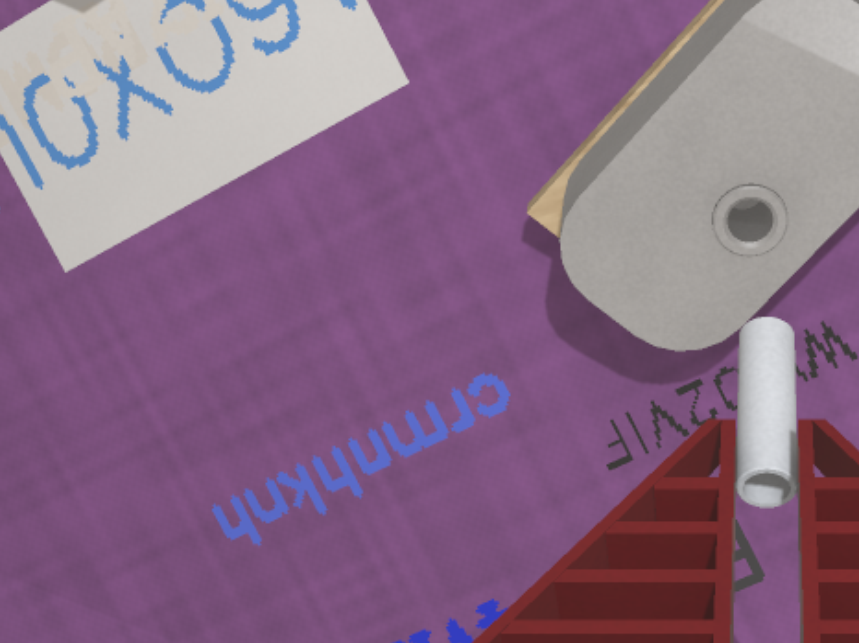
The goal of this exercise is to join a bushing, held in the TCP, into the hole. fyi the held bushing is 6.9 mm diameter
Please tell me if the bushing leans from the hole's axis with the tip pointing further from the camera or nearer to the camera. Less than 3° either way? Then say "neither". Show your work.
Tip at (766, 337)
20 mm back along its center line: (766, 458)
If it were straight, that would be at (783, 417)
The difference has a component of 40.7 px further from the camera
At about 7.68 px/mm, that's 40.7 / 7.68 = 5.3 mm
Its back end leans asin(5.3 / 20) = 15° that way, so its tip points nearer to the camera
Answer: nearer
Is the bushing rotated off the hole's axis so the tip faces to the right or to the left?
right
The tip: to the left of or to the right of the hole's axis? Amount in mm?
left, 1.3 mm
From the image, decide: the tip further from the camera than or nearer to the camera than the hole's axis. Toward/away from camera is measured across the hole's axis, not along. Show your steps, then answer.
Tip at (766, 337), hole at (750, 222)
Gap along the axis ≈ 48.1 mm
Pushed straight in, it lands at (736, 198)
Its miss has a component of 26.1 px nearer to the camera
Scale that way ≈ 6.04 px/mm
Offset = 26.1 / 6.04 = 4.3 mm
Answer: nearer
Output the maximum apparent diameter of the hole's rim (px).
46 px
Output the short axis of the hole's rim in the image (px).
43 px
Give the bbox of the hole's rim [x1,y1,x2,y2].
[727, 200, 773, 243]
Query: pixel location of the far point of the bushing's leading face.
(772, 357)
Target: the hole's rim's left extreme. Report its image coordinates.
(728, 227)
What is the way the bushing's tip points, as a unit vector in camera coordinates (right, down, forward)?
[0.00, -0.67, 0.74]
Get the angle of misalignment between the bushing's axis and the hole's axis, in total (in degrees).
18°
